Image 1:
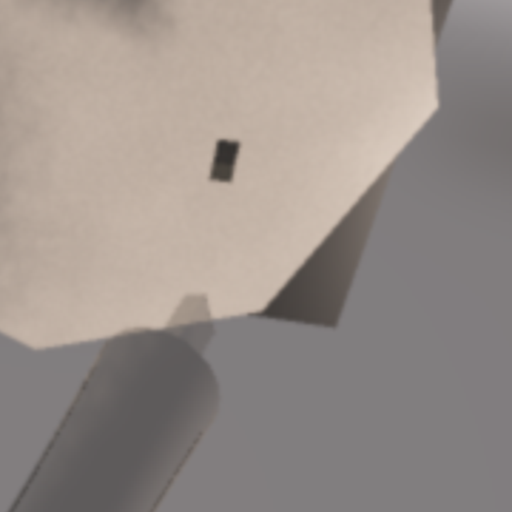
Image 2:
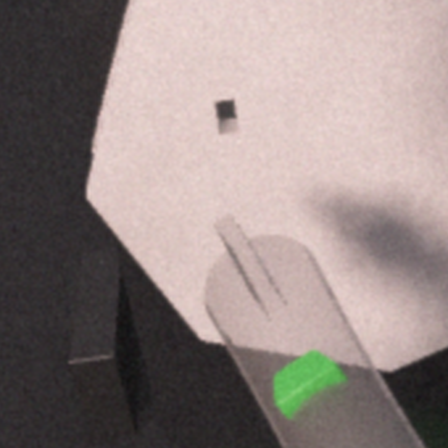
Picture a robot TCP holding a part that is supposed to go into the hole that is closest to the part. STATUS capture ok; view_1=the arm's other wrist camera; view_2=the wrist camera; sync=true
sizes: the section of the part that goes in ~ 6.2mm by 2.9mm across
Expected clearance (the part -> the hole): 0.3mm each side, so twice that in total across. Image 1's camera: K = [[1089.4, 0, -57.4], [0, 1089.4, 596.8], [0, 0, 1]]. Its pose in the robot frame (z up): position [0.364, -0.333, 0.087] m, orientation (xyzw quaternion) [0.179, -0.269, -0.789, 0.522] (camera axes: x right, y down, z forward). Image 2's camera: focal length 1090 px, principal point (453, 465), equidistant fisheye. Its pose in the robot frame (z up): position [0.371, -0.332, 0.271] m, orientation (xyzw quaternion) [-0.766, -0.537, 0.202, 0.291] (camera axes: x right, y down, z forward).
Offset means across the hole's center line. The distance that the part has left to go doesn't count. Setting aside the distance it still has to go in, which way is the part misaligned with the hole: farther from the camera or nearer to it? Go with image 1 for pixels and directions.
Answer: Farther
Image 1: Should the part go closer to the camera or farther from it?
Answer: Closer
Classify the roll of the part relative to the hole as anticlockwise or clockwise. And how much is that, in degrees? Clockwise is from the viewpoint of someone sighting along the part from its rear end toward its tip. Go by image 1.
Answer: 22.7 deg anticlockwise
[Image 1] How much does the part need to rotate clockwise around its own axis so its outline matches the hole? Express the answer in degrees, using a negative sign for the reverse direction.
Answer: 22.7
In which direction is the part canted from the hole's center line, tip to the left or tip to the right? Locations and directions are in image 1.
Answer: right
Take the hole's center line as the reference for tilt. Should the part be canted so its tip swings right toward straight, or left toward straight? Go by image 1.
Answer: Left
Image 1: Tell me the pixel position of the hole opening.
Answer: (224, 161)
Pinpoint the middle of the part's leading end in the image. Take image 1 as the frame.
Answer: (200, 312)
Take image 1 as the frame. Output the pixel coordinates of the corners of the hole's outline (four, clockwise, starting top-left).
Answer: (217, 138), (240, 141), (231, 183), (208, 180)
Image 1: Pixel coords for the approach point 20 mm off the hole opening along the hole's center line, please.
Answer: (212, 236)
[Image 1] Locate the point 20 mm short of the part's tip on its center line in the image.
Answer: (144, 407)
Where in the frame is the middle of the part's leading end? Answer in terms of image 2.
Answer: (231, 231)
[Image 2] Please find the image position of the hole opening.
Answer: (226, 117)
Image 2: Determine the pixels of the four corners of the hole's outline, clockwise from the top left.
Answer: (214, 101), (234, 98), (238, 132), (219, 135)
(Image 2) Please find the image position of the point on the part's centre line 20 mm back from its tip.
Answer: (273, 306)
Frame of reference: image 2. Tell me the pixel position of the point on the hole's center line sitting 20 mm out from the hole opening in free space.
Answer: (229, 178)
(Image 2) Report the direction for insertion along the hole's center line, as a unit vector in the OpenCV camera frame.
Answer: [-0.19, -0.74, 0.65]
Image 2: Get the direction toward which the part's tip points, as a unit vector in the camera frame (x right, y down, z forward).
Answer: [-0.42, -0.65, 0.63]
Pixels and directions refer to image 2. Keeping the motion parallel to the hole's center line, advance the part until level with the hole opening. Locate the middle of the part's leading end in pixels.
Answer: (225, 111)
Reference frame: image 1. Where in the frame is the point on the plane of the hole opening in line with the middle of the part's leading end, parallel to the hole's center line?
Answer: (223, 168)
